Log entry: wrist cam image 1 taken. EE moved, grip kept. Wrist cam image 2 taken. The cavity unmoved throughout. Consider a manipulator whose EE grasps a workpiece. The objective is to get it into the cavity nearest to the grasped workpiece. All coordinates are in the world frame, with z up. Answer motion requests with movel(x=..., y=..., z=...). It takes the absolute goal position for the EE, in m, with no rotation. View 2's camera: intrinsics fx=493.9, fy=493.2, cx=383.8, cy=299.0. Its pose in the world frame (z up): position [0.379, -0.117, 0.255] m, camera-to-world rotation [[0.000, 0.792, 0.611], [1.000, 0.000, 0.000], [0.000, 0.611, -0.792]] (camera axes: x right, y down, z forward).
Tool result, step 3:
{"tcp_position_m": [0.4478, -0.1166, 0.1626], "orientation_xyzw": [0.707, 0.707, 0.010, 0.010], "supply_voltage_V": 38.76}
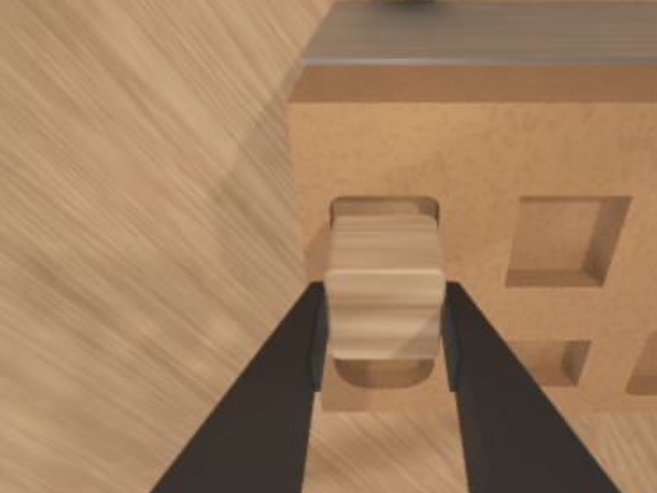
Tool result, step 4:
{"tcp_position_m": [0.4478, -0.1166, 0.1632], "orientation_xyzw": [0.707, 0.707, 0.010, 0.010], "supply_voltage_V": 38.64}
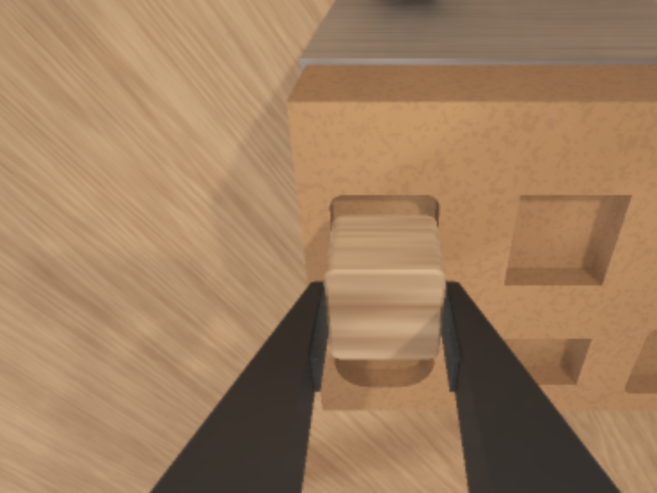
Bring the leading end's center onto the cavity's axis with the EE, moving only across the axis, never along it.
movel(x=0.4473, y=-0.1167, z=0.1632)
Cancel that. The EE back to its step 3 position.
movel(x=0.4478, y=-0.1166, z=0.1626)
